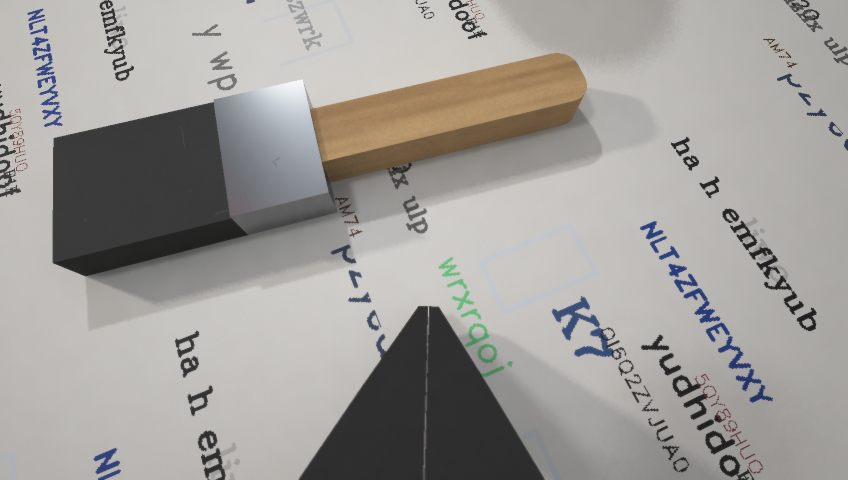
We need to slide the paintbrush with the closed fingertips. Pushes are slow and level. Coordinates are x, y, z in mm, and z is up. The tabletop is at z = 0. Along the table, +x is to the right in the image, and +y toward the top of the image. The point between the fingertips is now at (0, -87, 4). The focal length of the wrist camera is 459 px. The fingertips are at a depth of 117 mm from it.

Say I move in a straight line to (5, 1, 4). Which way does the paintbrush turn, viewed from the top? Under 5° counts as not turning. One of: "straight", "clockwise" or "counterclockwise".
counterclockwise

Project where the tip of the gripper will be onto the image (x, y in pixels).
(441, 51)

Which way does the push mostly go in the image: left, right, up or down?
up

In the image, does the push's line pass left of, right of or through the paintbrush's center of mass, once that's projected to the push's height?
Right of it
